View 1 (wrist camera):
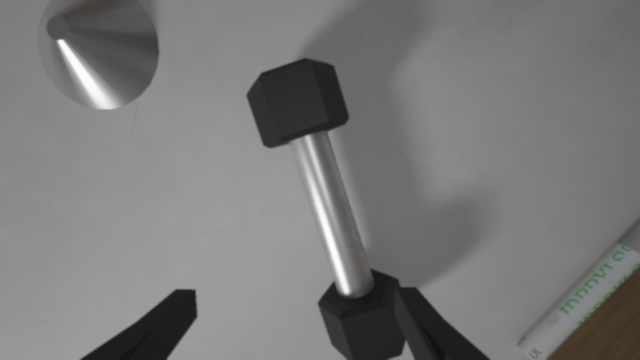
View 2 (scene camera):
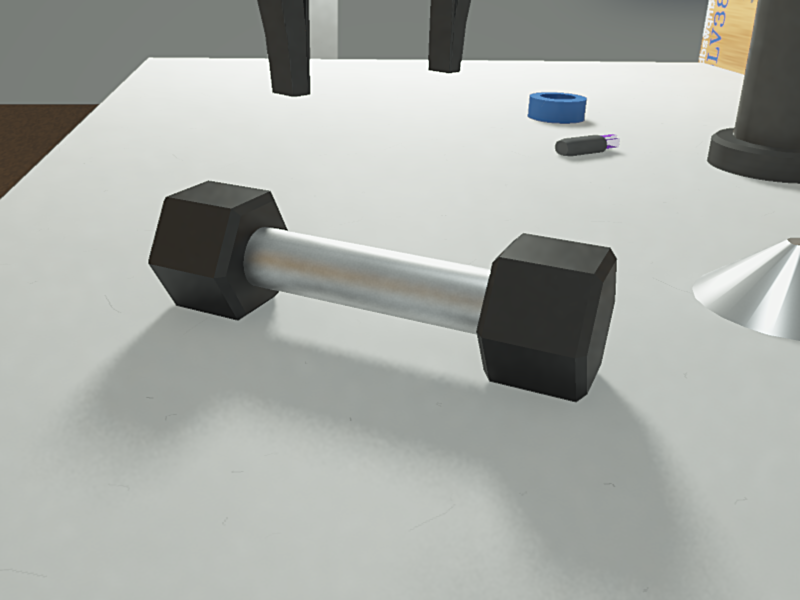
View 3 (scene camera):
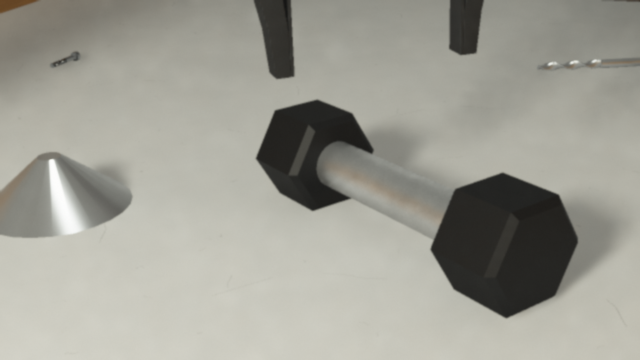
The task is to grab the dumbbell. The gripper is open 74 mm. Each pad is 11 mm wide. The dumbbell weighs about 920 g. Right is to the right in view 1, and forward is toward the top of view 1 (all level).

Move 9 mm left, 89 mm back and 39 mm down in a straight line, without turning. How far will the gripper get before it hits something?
All the way
